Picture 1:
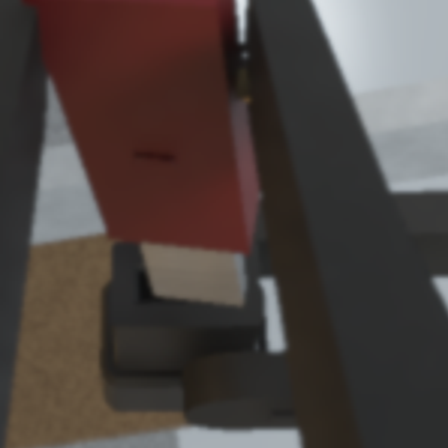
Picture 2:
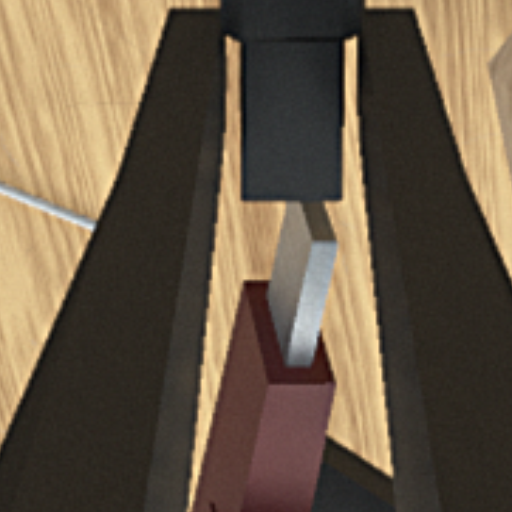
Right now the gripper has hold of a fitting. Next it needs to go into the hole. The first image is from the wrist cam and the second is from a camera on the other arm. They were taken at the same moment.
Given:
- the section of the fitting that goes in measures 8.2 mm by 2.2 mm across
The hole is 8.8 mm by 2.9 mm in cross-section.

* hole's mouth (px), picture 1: (185, 282)
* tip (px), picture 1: (201, 289)
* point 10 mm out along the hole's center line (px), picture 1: (187, 244)
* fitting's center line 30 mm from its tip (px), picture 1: (156, 95)
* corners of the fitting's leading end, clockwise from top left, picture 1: (161, 274), (245, 284), (242, 305), (157, 295)
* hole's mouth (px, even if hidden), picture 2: (290, 158)
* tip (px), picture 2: (314, 209)
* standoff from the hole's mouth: 3.9 mm
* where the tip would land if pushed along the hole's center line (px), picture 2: (314, 165)
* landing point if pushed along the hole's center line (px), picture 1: (200, 304)
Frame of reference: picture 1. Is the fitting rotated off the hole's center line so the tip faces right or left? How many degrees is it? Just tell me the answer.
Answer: right, 8°
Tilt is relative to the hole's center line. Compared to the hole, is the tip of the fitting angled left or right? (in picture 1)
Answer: Right.
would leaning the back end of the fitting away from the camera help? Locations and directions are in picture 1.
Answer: no
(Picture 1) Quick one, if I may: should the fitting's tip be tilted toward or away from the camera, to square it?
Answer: Away
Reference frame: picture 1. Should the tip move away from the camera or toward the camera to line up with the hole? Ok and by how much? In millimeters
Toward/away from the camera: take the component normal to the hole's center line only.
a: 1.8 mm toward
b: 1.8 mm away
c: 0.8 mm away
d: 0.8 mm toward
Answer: b
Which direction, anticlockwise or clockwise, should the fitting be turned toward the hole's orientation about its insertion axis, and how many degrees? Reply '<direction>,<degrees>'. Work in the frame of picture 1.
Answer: anticlockwise,11
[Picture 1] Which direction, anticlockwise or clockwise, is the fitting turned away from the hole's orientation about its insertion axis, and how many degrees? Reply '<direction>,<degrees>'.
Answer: clockwise,11
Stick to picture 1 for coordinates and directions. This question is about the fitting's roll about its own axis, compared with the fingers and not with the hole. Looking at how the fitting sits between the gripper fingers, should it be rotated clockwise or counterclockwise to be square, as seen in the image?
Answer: Counterclockwise
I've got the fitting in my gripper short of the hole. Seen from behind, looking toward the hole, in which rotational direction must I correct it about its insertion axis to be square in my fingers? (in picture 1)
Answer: Counter-clockwise
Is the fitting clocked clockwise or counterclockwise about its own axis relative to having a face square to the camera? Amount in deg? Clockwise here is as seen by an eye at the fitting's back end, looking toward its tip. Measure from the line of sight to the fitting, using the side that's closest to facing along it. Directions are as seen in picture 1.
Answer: clockwise, 21°
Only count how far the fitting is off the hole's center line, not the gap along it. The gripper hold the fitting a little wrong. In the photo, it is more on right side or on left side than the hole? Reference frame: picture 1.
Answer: Right side
